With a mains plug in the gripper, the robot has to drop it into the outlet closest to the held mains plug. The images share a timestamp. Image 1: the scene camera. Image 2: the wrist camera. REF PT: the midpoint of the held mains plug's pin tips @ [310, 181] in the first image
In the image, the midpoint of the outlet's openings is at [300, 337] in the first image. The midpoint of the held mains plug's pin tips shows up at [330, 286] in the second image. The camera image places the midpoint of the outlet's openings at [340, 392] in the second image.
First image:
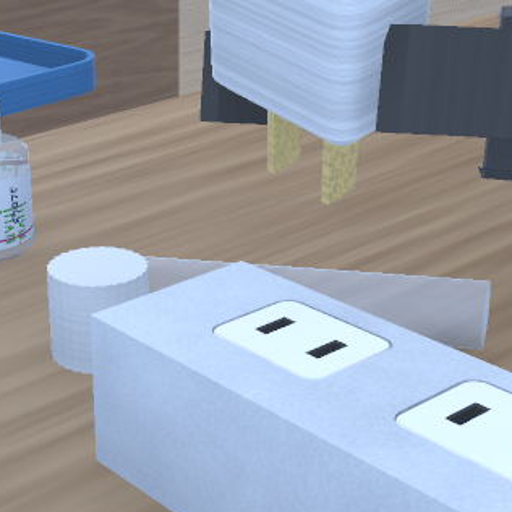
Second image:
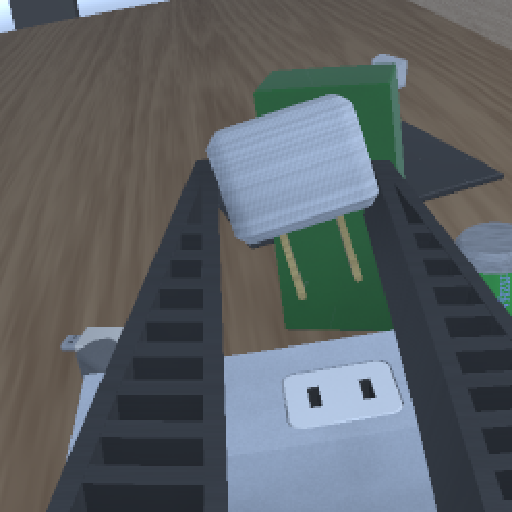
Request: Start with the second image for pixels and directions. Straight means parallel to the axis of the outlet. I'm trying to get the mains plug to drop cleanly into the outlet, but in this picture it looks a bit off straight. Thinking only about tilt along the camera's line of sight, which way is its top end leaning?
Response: Away from the camera
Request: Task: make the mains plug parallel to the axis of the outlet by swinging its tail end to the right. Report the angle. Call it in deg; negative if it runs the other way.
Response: 11
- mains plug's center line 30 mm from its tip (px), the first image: [314, 14]
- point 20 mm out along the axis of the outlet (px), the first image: [306, 233]
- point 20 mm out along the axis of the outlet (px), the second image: [334, 322]
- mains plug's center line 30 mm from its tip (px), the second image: [289, 156]
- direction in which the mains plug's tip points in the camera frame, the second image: [0.32, 0.93, 0.15]
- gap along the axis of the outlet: 29.4 mm
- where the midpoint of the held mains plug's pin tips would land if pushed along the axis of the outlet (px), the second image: [339, 392]
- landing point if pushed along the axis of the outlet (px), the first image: [301, 337]
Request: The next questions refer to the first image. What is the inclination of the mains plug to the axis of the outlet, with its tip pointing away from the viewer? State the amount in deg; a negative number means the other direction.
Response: 16
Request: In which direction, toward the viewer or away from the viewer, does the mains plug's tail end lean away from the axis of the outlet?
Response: toward
